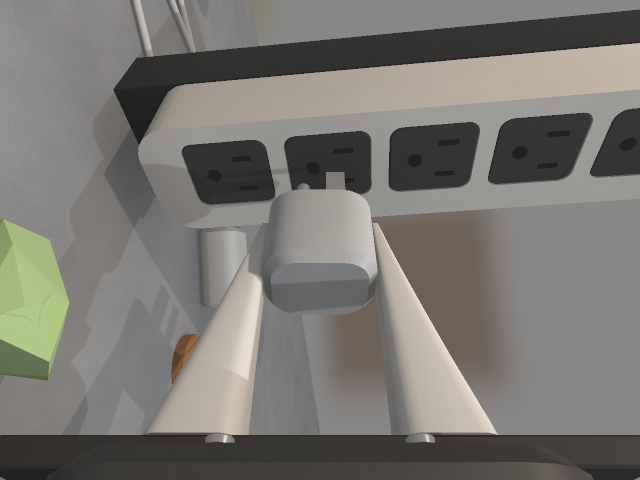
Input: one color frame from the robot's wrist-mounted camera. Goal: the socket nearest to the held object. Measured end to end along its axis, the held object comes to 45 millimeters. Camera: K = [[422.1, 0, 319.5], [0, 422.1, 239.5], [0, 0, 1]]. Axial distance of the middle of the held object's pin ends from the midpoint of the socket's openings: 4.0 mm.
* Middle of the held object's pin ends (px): [319, 187]
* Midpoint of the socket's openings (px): [329, 167]
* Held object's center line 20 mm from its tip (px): [319, 227]
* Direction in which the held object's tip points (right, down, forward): [0.00, -0.72, 0.70]
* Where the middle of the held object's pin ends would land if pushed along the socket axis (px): [319, 180]

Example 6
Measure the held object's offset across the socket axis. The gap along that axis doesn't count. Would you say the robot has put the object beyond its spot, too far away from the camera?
Yes

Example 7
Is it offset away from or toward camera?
Away

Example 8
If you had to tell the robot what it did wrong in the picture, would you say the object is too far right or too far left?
I'd say it's too far left.

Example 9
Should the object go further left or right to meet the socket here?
right

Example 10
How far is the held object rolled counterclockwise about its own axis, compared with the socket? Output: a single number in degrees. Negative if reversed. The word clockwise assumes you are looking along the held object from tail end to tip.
-5.3
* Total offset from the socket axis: 6.8 mm
